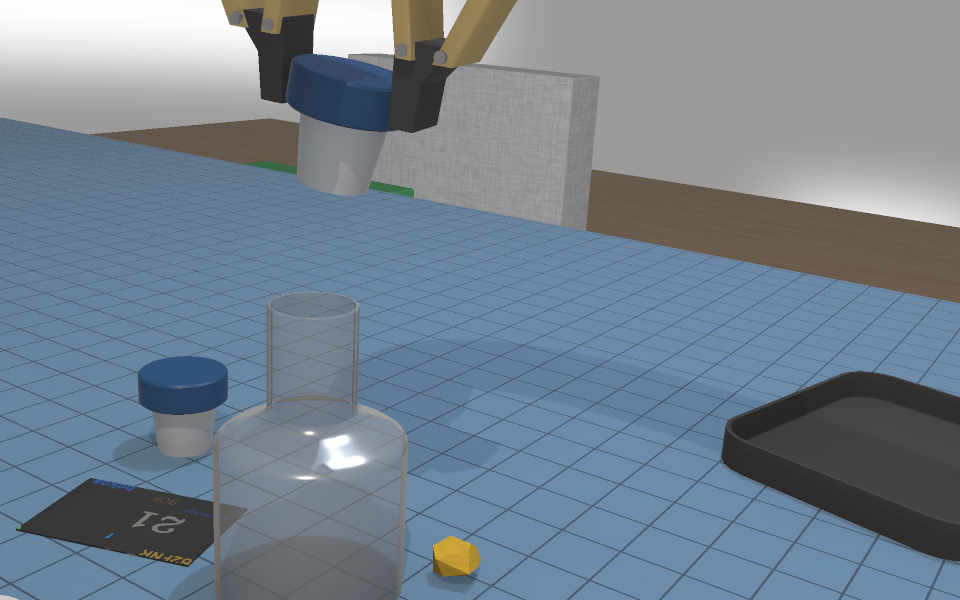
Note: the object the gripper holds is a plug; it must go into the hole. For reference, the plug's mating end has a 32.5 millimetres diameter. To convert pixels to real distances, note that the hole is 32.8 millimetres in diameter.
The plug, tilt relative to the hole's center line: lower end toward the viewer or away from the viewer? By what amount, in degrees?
away, 7°
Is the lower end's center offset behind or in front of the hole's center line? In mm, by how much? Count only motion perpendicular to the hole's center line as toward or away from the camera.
behind, 8 mm
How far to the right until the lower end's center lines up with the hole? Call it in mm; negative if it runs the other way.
-6
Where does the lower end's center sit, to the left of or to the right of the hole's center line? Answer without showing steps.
right
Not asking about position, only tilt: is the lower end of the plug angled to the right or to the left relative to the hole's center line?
left
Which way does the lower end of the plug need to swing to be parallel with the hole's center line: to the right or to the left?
right
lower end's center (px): (332, 182)
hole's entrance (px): (313, 304)
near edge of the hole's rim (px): (313, 317)
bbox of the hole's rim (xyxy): [270, 292, 356, 317]
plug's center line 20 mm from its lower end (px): (342, 132)
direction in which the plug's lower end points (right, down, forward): [-0.24, 0.90, 0.37]
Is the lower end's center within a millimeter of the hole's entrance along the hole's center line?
no
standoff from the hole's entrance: 46 mm
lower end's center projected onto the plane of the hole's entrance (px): (330, 298)
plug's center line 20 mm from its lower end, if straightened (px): (333, 130)
